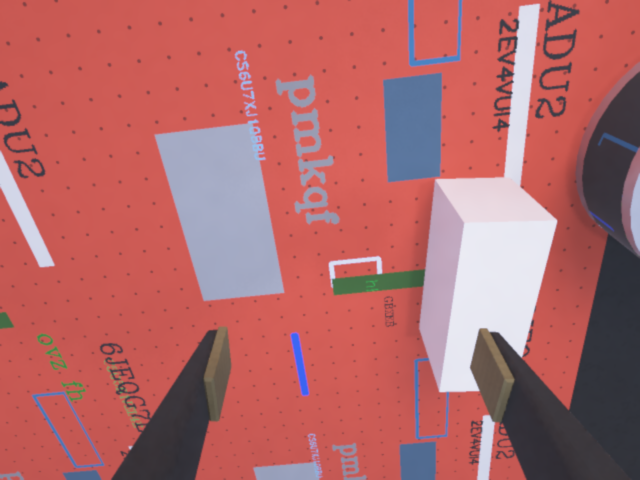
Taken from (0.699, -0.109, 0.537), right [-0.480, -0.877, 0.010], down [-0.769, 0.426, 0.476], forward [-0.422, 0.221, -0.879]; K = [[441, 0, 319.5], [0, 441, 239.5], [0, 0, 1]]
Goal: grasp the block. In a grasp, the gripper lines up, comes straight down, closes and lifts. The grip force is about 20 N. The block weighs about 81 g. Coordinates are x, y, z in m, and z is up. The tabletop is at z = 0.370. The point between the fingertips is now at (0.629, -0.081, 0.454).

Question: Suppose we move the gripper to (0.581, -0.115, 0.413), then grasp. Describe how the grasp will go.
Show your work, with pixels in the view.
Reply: Open fingertips: (404, 322) and (571, 323)
Their height above the table: 0.043 m
Way in: clear.
Between the pads: nothing. They close 0.004 m short of it.
Answer: The fingers miss it, and close on air.

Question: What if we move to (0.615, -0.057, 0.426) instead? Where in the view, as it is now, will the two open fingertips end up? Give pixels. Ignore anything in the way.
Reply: (205, 342) and (388, 343)

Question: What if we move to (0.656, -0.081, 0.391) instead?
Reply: (216, 167) and (389, 169)

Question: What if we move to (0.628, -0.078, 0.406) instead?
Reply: (248, 255) and (422, 257)

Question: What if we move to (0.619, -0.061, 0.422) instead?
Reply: (211, 322) and (393, 323)

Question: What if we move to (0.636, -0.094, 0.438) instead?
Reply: (267, 267) and (492, 269)

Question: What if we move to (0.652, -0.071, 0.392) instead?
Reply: (199, 191) and (369, 193)
